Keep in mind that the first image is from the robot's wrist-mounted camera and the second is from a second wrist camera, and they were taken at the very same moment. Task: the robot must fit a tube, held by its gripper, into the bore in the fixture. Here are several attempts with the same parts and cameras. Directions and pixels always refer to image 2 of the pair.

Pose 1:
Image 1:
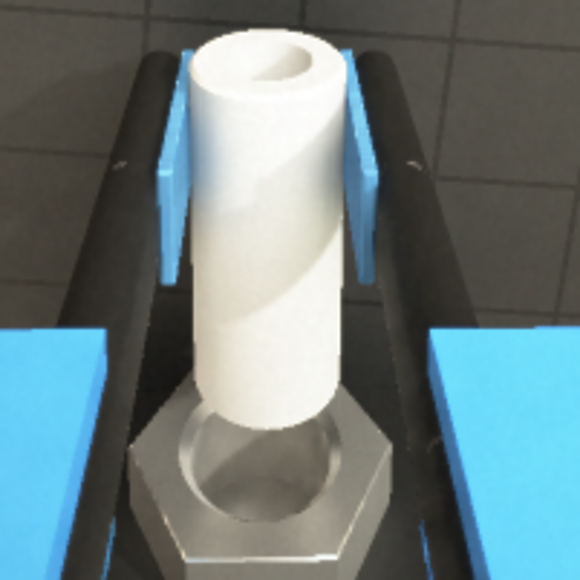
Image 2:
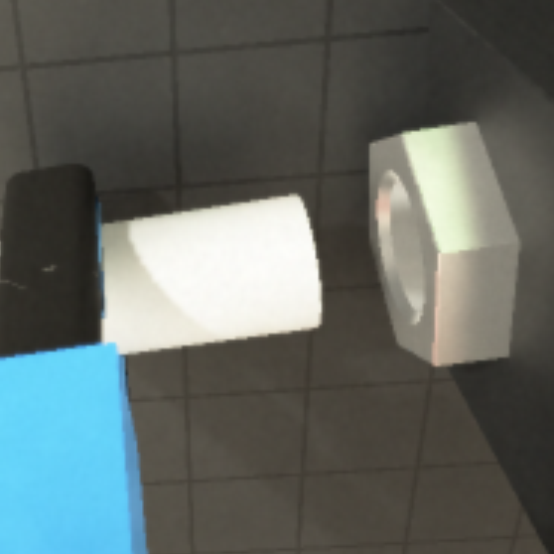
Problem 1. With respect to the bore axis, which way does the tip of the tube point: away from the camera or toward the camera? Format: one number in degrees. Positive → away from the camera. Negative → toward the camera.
0
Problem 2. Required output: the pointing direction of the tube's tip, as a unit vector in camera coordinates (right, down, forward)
[0.98, -0.15, -0.11]

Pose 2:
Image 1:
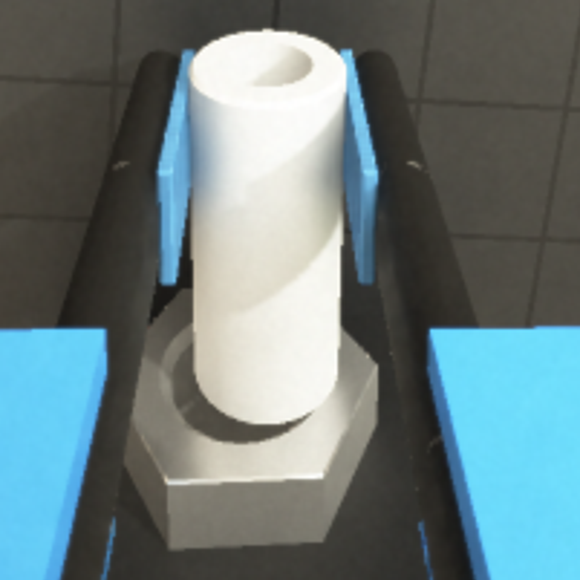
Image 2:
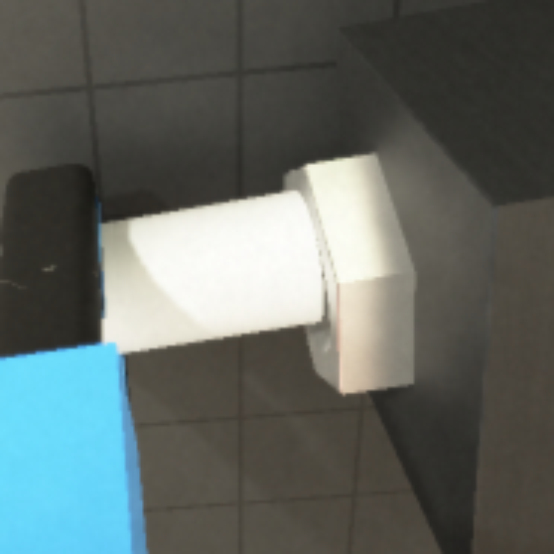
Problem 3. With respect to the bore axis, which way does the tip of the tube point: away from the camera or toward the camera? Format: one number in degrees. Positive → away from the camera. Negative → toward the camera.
1
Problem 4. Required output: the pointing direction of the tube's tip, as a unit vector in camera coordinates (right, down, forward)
[0.98, -0.17, -0.08]

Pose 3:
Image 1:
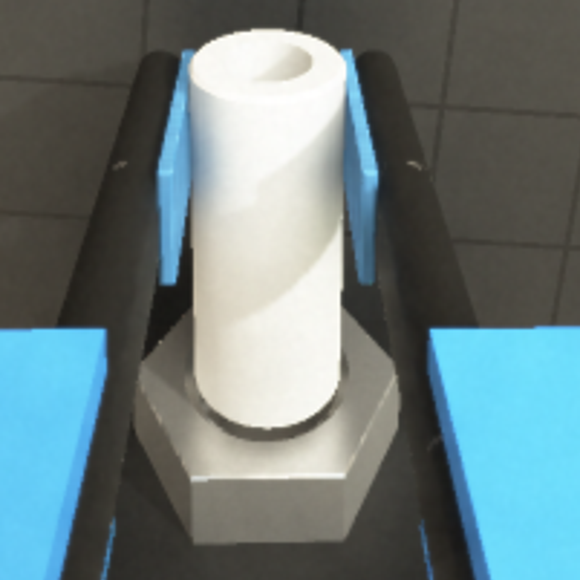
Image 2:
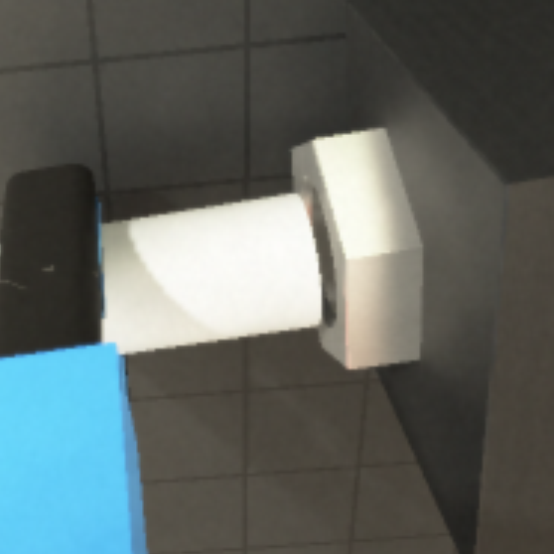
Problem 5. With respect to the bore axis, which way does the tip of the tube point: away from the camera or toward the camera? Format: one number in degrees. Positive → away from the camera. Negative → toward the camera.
0
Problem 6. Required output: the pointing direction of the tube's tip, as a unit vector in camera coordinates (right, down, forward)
[0.98, -0.16, -0.10]

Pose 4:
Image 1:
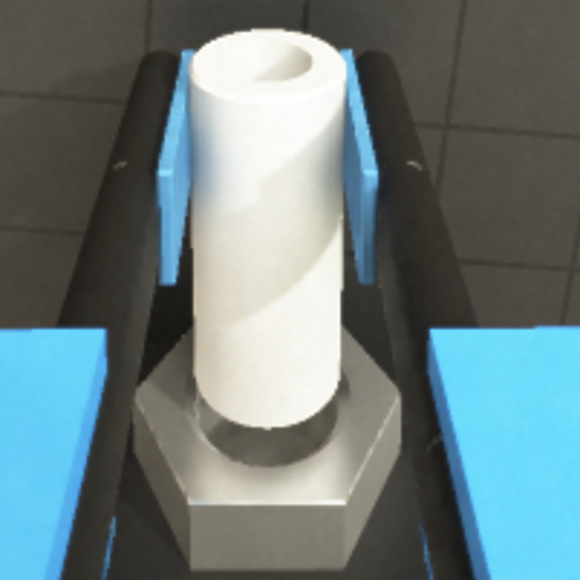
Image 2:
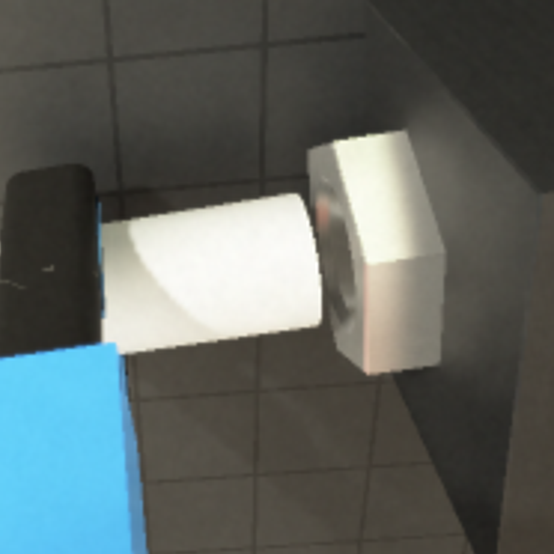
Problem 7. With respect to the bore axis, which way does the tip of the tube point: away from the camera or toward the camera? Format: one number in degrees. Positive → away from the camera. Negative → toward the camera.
0
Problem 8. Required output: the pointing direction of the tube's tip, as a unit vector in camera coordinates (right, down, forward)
[0.98, -0.16, -0.10]
